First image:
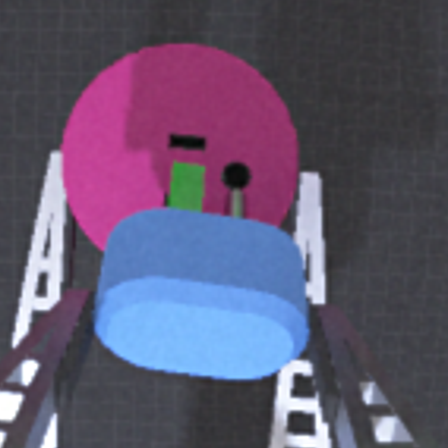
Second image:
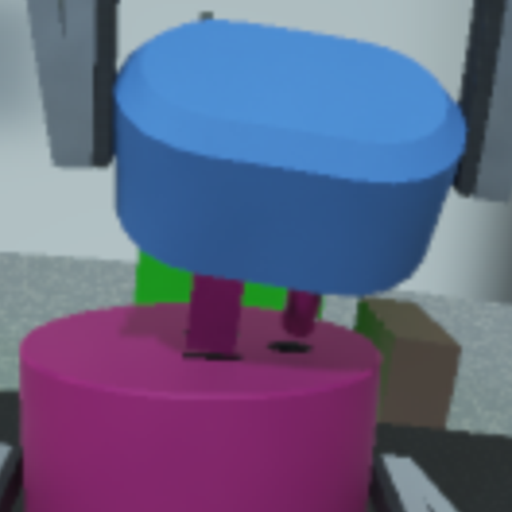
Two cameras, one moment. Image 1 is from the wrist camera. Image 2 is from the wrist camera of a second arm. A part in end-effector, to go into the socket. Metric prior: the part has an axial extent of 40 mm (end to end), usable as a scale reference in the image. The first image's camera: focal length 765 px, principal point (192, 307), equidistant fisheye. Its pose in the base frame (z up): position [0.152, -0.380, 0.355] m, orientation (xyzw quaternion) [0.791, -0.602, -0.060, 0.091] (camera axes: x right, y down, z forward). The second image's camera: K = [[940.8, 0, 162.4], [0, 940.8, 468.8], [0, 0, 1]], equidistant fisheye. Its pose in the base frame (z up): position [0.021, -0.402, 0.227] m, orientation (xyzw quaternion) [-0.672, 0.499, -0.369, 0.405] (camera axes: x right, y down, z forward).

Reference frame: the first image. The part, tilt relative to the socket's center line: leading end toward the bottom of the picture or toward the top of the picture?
up

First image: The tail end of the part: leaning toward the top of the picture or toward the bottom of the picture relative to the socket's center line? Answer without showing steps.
down

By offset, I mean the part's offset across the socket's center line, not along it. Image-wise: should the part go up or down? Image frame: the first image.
Up

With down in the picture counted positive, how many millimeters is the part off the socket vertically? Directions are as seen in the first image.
4.0 mm
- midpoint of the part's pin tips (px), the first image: (208, 193)
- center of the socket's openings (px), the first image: (208, 173)
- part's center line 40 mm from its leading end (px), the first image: (200, 342)
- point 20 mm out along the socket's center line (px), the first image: (204, 175)
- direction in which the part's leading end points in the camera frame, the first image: [0.05, -0.75, 0.66]
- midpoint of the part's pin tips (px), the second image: (254, 318)
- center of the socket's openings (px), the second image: (248, 345)
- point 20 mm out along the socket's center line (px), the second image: (253, 203)
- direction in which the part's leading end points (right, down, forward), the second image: [-0.03, 0.50, 0.86]
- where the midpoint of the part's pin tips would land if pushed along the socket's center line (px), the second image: (253, 353)
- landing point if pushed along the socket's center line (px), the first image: (209, 192)
